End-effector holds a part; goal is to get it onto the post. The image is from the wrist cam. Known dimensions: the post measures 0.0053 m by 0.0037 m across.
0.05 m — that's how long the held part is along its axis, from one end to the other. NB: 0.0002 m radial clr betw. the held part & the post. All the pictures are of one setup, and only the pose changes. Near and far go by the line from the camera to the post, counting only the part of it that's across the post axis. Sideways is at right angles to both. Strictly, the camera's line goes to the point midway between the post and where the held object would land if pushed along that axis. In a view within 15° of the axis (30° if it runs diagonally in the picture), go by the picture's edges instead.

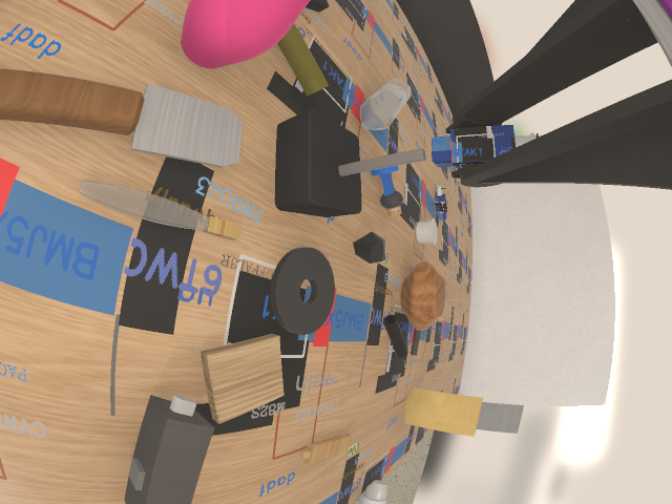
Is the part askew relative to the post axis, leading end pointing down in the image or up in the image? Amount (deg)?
Up, 4°

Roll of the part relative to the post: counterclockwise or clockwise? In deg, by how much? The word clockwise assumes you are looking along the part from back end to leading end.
0°

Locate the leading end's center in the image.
(434, 152)

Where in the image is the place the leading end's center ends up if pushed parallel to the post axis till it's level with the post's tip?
(425, 154)

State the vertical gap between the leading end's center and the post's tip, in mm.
4 mm

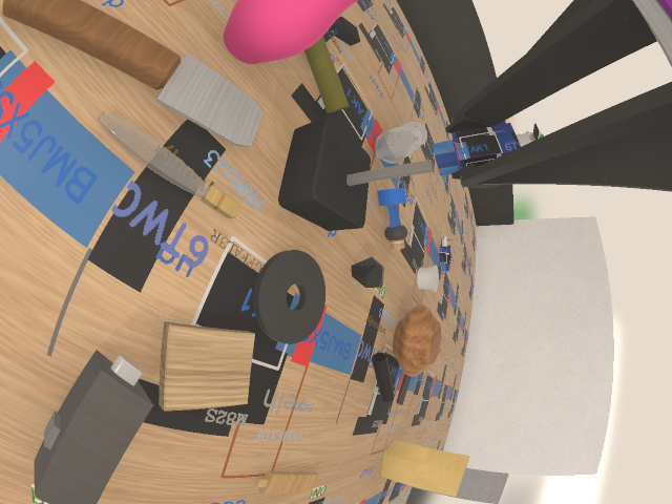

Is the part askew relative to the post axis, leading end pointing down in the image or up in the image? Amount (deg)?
Down, 3°

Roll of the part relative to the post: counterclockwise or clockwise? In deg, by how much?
Clockwise, 3°

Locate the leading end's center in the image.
(436, 159)

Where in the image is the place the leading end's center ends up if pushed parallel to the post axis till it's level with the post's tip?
(429, 160)

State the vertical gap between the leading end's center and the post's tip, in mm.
3 mm

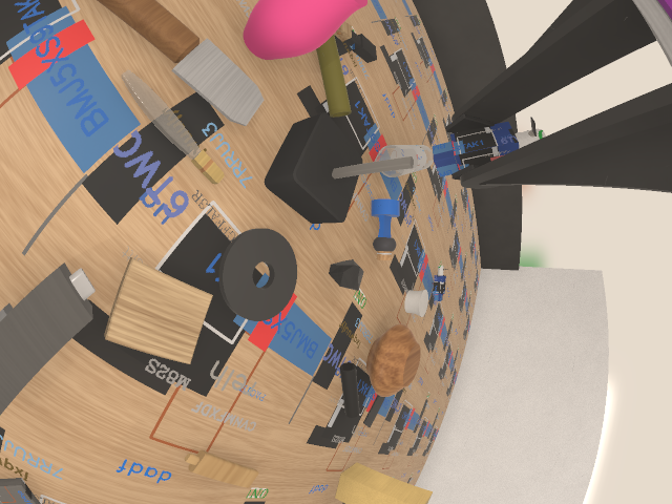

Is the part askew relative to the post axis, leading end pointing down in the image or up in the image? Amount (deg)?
Down, 8°

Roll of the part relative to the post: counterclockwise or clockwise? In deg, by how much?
Clockwise, 6°

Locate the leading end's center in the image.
(436, 161)

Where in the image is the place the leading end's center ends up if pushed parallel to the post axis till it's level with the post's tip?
(411, 164)

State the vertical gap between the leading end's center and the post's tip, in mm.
12 mm

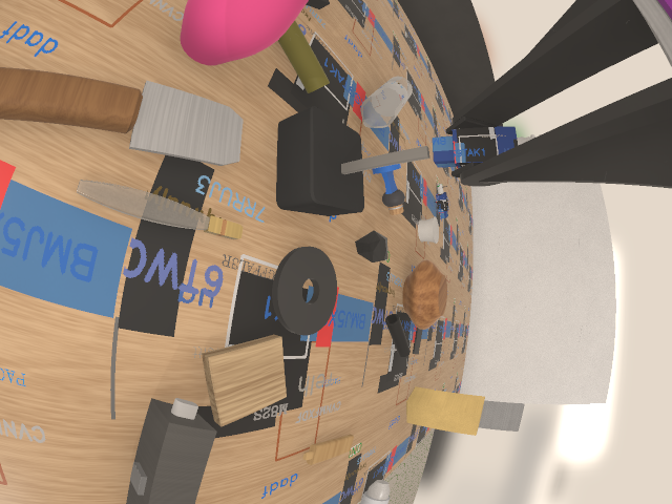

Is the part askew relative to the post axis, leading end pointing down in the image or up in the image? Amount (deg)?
Up, 5°

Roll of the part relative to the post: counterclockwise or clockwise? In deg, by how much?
0°

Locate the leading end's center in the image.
(434, 152)

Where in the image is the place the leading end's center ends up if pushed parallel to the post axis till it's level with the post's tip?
(429, 153)

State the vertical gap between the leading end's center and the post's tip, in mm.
3 mm

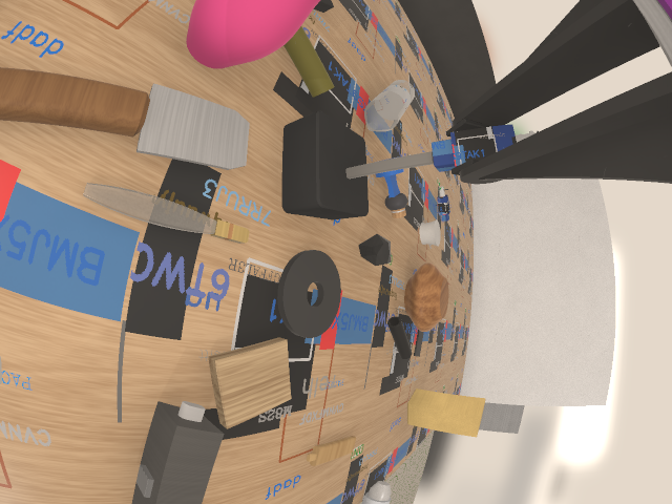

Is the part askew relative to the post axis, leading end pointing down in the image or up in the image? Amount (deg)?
0°

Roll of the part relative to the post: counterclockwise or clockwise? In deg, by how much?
0°

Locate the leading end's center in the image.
(435, 157)

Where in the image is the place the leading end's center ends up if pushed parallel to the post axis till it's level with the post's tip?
(432, 157)

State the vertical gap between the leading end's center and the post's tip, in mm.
1 mm

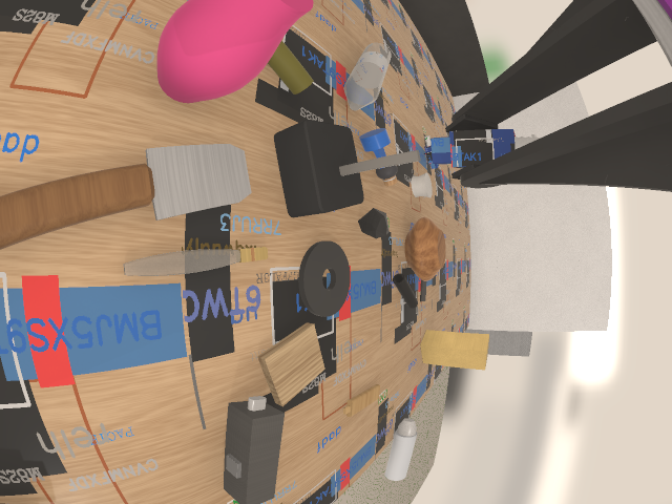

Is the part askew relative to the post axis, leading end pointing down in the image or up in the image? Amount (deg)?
Up, 6°

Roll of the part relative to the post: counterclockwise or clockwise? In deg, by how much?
Clockwise, 1°

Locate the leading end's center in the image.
(434, 151)

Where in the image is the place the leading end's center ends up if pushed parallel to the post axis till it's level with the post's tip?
(415, 154)

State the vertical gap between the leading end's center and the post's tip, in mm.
10 mm

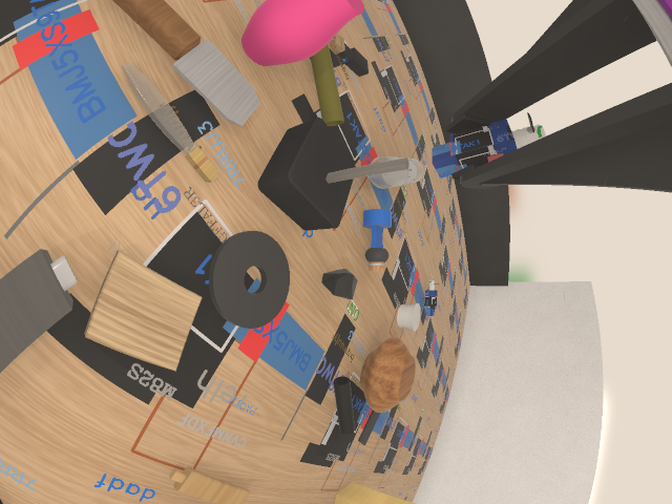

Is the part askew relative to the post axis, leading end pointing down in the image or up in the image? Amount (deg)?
Down, 8°

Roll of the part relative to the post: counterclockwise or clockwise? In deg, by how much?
Clockwise, 3°

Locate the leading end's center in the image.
(436, 162)

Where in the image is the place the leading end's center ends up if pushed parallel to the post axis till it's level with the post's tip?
(408, 166)

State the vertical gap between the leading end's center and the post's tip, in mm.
13 mm

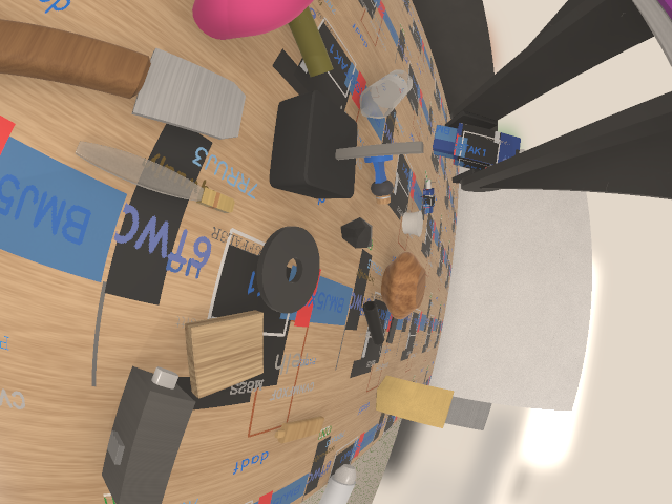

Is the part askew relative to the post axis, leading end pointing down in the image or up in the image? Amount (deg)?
Up, 14°

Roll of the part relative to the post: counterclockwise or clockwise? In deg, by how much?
0°

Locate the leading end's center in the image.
(435, 139)

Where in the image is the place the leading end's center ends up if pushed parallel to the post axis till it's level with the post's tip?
(421, 140)

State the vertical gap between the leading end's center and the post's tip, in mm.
6 mm
